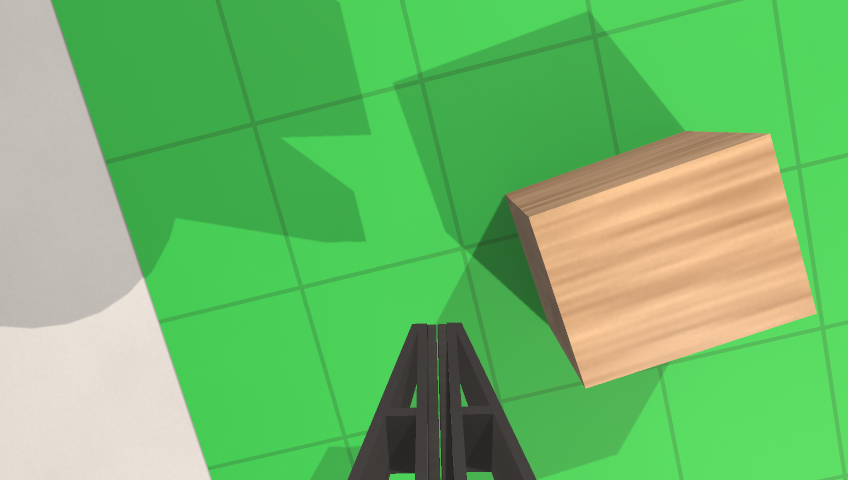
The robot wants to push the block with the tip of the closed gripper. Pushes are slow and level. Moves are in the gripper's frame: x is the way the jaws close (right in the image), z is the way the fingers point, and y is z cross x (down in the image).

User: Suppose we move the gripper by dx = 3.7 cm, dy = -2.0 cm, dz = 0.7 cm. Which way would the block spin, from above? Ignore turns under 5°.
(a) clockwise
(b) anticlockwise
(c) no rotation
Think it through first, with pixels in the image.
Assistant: The push goes from [437, 343] to [643, 223].
In the image, it goes mostly right.
The center of mass is at [640, 246]. Projected to the push's height, it's at [663, 259].
The push's line passes above the center of mass.
Pushing right, above the center of mass, turns it clockwise.
Answer: a
